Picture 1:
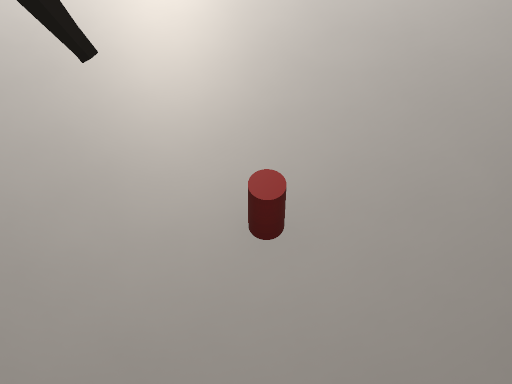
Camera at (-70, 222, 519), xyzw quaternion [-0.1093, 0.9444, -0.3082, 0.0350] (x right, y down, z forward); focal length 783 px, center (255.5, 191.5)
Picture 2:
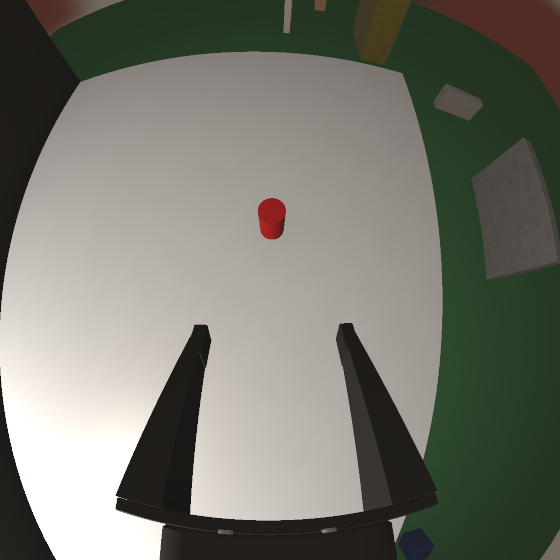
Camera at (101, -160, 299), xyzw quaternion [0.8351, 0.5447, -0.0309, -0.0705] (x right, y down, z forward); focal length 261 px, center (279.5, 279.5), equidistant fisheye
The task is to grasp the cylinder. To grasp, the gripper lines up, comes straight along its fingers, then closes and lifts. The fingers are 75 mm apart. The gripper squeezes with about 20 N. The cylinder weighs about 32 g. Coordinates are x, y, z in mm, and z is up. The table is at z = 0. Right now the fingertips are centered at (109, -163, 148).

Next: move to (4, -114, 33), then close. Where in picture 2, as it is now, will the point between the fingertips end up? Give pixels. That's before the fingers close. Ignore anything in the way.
(276, 219)

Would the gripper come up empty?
No

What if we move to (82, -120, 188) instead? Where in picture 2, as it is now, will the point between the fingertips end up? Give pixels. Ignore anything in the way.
(336, 243)

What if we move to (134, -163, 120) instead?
(288, 364)

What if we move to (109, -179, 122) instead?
(251, 340)

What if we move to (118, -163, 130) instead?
(278, 344)
